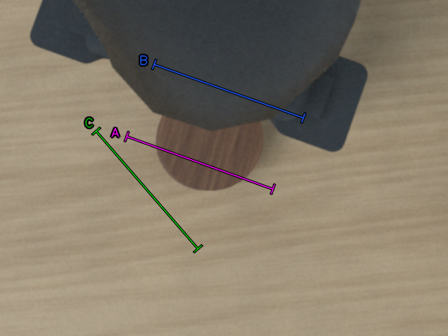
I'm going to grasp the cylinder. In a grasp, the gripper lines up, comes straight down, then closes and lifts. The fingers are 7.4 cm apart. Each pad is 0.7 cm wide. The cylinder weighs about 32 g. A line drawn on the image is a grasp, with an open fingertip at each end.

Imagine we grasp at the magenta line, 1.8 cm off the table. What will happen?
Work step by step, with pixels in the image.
Open fingertips: [126, 136] and [272, 189]
Way in: clear.
The fingers overlap it by 1.0 cm from their tips.
Width at the pads: 4.6 cm
Once gripped, the pads press on it about 20° from head-on.
Weight: about 32 g
Center of mass: [207, 139], 1.2 cm horizontally from the middle of where it's gripped
The pads can hold that.
Answer: It's held firmly, and lifts cleanly.
